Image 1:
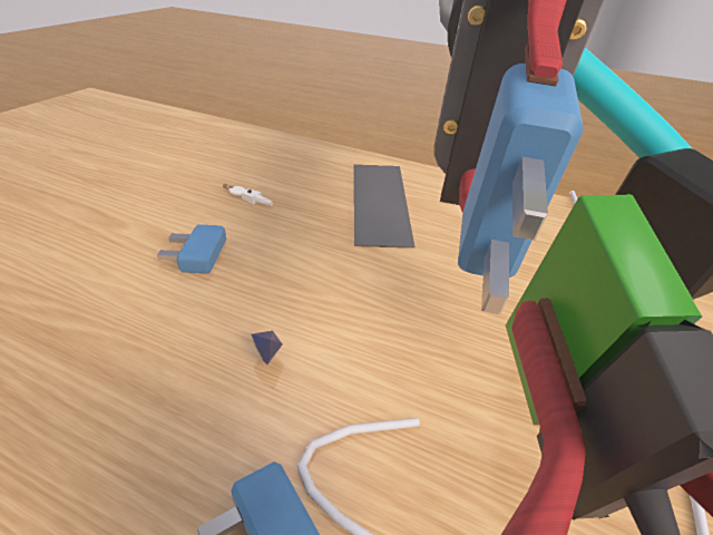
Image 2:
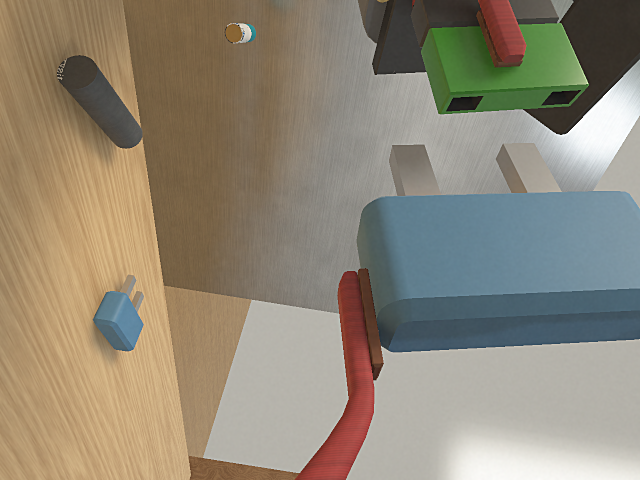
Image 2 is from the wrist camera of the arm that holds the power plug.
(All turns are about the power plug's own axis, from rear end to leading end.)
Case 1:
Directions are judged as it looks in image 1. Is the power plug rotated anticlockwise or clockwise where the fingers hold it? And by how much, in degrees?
0°
